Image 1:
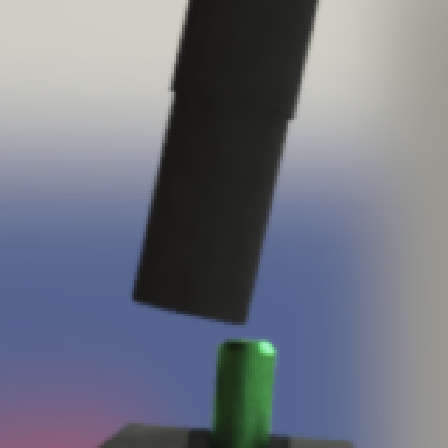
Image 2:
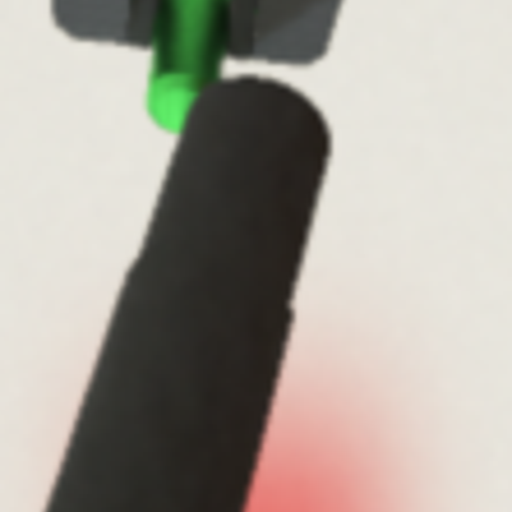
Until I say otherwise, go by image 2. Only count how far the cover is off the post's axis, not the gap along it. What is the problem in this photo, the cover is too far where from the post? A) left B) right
B

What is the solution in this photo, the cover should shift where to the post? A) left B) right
A

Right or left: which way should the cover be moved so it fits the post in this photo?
left

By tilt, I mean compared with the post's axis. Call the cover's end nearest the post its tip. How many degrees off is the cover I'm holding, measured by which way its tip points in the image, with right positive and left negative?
7°

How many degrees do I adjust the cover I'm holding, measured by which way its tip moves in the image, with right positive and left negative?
-7°
